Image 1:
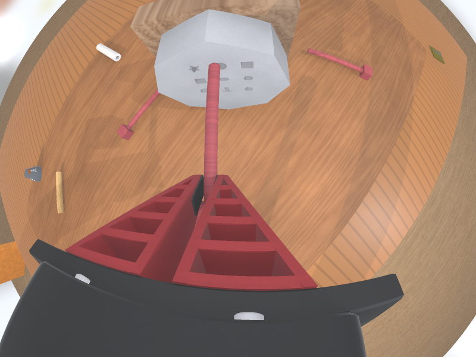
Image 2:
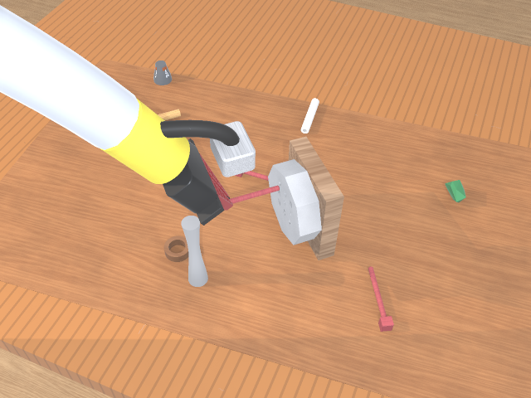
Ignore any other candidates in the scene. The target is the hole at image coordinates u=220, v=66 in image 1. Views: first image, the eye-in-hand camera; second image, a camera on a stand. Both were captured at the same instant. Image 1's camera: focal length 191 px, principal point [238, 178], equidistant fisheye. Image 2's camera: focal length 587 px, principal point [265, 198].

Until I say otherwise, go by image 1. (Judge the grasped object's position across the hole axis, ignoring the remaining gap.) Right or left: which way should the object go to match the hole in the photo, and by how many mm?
Right, 2.8 mm
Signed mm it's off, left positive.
2.8 mm
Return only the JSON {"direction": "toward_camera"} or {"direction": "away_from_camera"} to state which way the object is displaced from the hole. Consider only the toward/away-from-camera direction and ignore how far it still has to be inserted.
{"direction": "toward_camera"}
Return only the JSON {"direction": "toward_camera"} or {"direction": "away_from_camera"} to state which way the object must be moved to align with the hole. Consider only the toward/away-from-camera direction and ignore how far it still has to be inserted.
{"direction": "away_from_camera"}
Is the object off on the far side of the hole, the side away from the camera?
No
